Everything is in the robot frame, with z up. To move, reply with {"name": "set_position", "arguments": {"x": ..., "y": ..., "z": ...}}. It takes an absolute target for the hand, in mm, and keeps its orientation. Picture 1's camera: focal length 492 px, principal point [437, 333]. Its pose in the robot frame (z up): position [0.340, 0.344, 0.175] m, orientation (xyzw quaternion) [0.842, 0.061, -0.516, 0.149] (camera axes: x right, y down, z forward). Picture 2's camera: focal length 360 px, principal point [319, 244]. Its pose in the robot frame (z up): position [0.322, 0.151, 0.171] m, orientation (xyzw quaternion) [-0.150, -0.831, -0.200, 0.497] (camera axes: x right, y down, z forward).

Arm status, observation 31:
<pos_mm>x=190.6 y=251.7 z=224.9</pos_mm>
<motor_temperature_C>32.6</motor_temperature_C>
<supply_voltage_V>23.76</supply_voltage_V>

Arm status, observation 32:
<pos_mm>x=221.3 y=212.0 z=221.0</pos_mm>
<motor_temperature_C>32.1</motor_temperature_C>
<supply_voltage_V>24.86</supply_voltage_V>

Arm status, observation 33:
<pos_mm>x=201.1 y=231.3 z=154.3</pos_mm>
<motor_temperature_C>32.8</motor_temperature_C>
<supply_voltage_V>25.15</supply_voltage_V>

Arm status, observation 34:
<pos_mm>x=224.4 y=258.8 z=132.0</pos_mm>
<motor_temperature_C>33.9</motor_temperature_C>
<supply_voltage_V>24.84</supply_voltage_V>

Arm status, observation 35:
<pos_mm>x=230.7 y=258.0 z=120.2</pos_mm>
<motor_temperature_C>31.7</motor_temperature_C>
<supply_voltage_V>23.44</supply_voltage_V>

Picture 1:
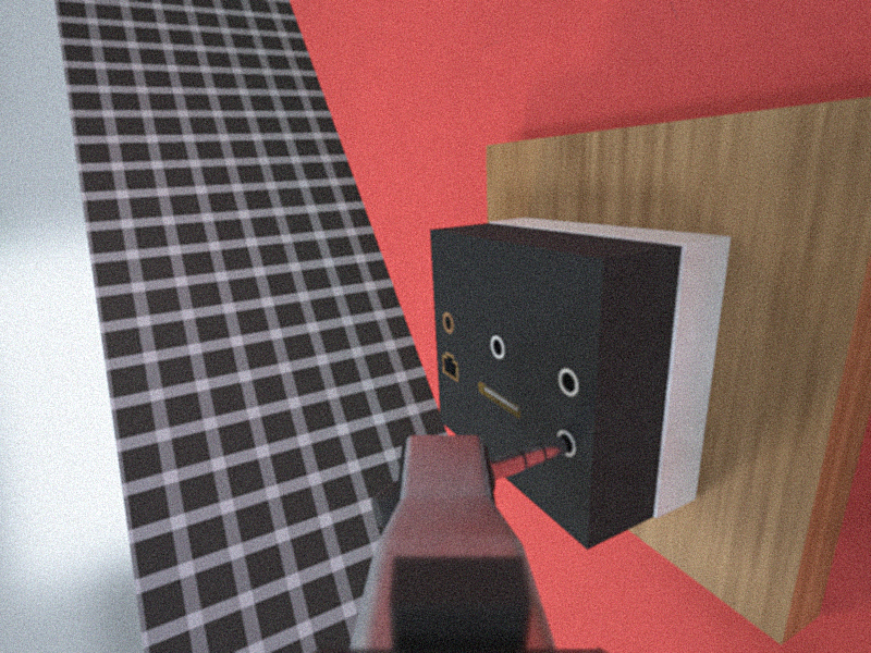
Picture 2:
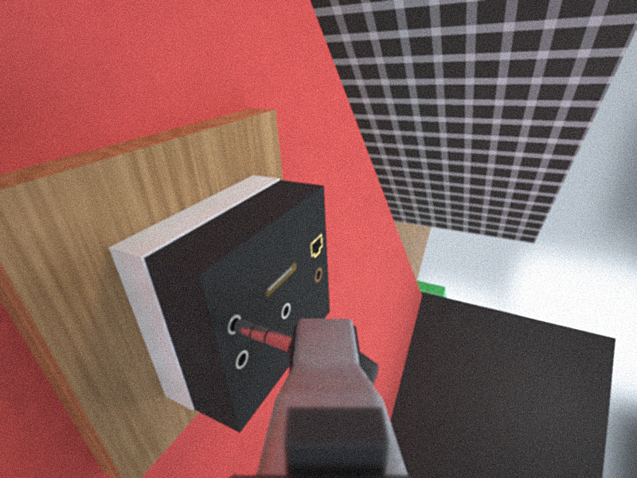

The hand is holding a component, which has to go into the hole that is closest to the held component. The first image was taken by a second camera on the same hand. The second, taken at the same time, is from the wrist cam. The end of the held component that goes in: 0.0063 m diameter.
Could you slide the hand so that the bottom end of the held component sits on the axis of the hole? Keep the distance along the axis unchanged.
{"name": "set_position", "arguments": {"x": 230.7, "y": 258.0, "z": 120.2}}
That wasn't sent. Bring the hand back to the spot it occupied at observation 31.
{"name": "set_position", "arguments": {"x": 190.6, "y": 251.7, "z": 224.9}}
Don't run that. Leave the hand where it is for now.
{"name": "set_position", "arguments": {"x": 230.7, "y": 258.0, "z": 120.2}}
